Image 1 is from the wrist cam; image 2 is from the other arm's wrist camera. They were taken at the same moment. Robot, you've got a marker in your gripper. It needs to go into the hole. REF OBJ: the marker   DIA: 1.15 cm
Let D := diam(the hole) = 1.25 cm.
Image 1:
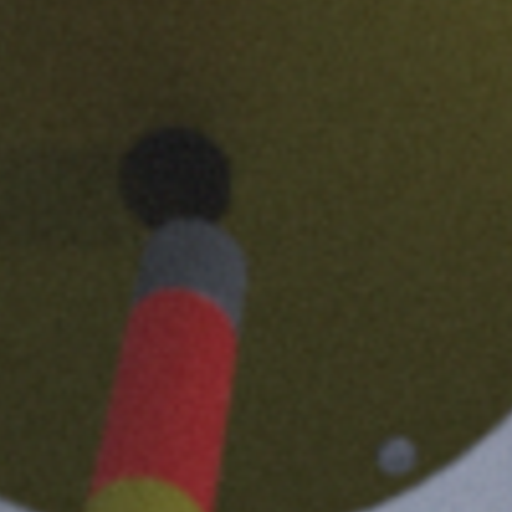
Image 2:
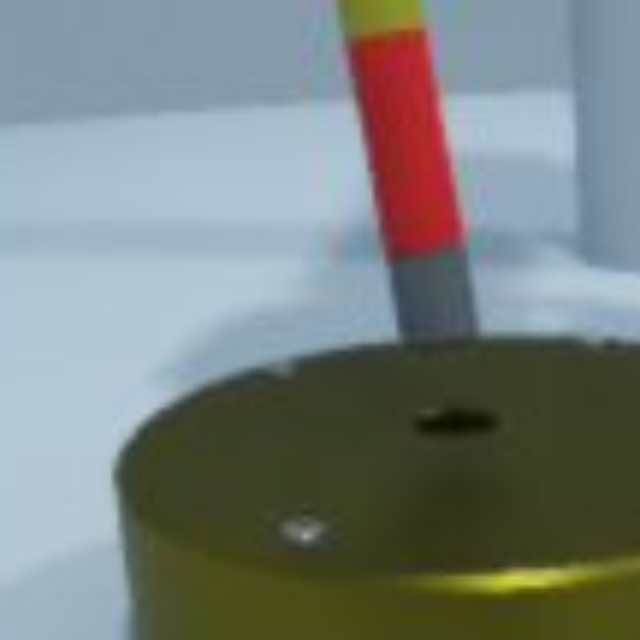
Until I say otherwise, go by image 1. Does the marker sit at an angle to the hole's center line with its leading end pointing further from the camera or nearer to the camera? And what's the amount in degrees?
Nearer, 2.6°
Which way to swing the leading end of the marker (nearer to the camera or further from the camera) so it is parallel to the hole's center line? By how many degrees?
Further, 2.6°
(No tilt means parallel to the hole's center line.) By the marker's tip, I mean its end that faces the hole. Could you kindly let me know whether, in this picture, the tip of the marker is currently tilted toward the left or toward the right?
The tip is tilted toward the right.
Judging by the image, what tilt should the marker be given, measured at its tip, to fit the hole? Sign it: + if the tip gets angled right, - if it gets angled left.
-9.7°
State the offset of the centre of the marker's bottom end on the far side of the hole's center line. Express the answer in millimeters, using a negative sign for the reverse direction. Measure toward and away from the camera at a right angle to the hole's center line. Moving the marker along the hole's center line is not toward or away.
3
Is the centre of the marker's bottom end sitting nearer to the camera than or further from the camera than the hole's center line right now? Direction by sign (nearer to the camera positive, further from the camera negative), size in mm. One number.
-3
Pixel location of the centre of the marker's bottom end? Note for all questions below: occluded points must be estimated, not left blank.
(195, 264)
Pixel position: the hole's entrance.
(177, 187)
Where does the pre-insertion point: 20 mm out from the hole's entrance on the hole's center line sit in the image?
(187, 278)
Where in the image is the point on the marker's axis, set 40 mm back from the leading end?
(151, 501)
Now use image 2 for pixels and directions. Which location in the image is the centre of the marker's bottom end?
(441, 342)
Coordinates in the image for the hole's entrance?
(456, 421)
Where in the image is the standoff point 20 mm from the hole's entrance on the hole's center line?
(450, 287)
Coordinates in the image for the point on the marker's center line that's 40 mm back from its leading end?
(390, 63)
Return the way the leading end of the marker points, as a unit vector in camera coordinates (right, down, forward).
[0.19, 0.97, 0.14]
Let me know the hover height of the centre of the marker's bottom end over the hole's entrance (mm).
13 mm
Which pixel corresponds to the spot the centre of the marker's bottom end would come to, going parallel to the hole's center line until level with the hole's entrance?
(445, 426)
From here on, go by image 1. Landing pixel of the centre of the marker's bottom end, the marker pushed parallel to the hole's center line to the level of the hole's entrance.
(188, 208)
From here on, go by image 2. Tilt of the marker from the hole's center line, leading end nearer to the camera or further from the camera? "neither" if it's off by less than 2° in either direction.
Nearer
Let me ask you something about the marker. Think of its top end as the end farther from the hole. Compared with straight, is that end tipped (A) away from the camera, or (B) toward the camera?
A
